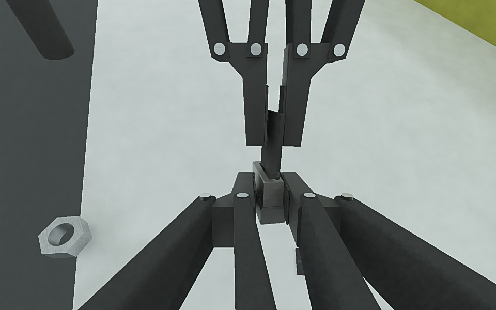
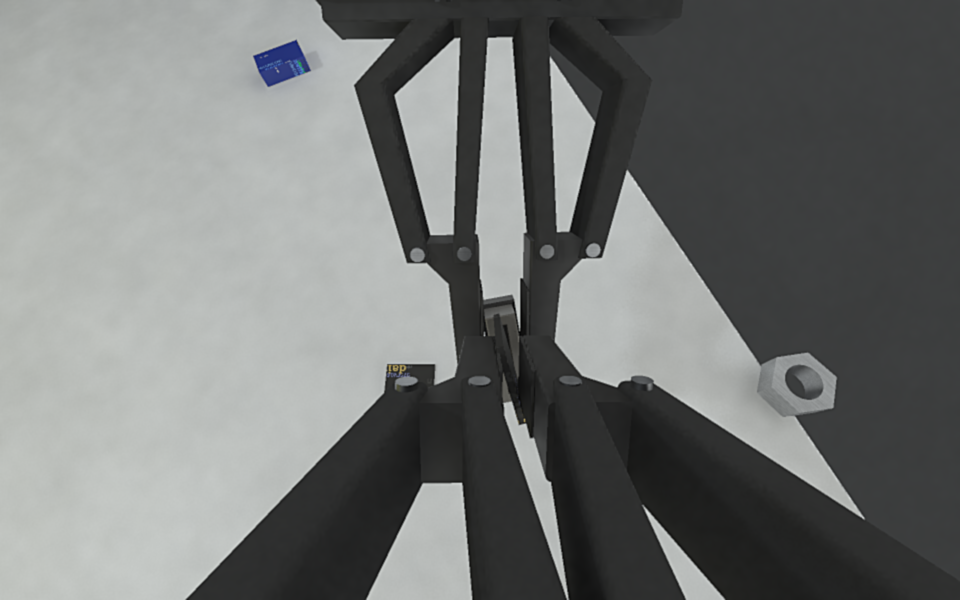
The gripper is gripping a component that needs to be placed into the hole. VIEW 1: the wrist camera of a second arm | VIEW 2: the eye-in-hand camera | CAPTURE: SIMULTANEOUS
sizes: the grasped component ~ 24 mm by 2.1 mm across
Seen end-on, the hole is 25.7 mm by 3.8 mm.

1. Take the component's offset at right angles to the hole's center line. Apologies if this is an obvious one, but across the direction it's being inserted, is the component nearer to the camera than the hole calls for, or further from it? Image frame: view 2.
nearer
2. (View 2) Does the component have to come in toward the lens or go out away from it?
out
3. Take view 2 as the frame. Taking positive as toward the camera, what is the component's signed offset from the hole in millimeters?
+5.6 mm
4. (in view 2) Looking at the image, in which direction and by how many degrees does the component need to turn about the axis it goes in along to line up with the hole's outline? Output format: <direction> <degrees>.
clockwise 6
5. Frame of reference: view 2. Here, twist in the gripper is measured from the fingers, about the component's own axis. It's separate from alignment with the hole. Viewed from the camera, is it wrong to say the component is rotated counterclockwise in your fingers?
No
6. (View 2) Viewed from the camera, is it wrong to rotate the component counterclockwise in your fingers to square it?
Yes
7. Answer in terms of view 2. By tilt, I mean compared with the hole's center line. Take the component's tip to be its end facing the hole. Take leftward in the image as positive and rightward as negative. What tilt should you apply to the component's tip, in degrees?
2°
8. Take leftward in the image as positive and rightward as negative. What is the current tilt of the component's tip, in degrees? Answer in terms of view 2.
-2°
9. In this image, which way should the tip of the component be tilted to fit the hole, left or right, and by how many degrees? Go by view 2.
Left, 2 degrees
